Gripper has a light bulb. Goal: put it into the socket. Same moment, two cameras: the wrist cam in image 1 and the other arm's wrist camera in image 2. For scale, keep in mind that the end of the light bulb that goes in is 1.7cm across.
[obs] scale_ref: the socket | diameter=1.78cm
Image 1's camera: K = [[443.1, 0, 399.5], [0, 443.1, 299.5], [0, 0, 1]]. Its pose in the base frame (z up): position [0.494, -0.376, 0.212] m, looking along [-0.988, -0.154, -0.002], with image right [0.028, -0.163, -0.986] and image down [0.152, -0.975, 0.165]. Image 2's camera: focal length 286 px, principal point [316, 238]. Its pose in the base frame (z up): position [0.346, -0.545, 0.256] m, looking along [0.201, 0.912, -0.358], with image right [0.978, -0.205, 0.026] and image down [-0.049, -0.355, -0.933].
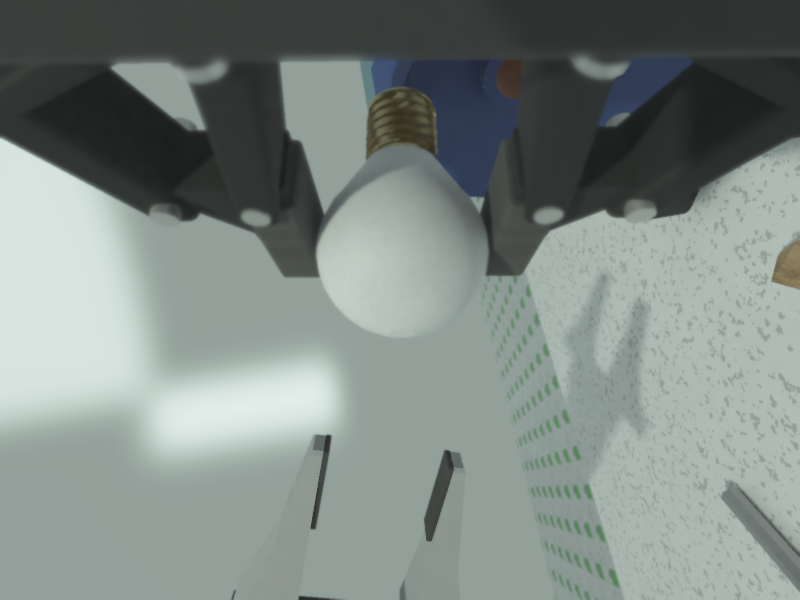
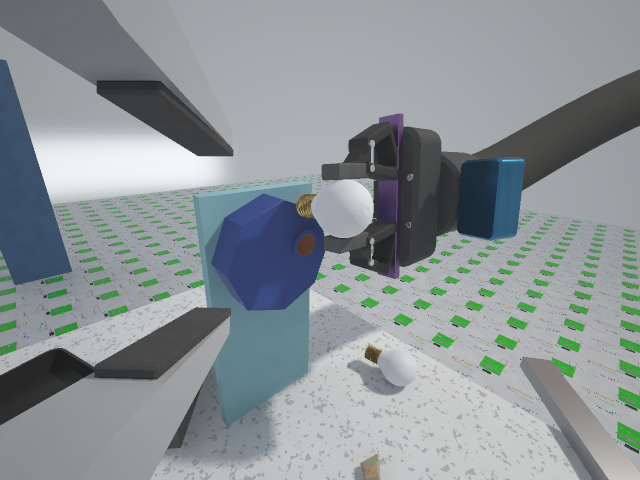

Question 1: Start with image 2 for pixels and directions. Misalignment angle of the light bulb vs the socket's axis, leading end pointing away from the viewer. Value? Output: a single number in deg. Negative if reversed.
4
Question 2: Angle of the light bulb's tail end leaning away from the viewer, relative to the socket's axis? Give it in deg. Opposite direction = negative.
-4
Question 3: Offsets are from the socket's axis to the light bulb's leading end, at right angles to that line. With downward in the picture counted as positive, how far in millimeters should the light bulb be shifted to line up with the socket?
+27 mm
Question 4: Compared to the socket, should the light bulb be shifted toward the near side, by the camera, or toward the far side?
Toward the far side, 19 mm.
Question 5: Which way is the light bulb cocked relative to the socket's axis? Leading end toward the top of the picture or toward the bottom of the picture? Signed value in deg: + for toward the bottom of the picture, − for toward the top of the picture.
8
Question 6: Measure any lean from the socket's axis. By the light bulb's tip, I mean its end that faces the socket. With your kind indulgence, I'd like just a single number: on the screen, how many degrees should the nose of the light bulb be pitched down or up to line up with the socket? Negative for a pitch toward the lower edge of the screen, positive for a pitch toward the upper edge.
+8°
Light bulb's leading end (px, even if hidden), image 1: [401, 112]
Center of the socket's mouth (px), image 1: [533, 69]
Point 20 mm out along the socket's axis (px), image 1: [557, 136]
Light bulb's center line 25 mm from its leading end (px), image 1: [401, 199]
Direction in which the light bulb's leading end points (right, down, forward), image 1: [0.00, -0.93, 0.36]
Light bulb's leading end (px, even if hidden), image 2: [304, 205]
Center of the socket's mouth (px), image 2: [306, 245]
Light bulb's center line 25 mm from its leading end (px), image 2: [328, 207]
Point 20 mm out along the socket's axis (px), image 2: [324, 253]
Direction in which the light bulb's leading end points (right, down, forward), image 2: [-0.66, -0.14, 0.74]
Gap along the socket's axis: 2 mm
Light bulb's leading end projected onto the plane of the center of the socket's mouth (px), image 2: [302, 204]
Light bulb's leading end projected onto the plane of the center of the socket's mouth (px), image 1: [399, 105]
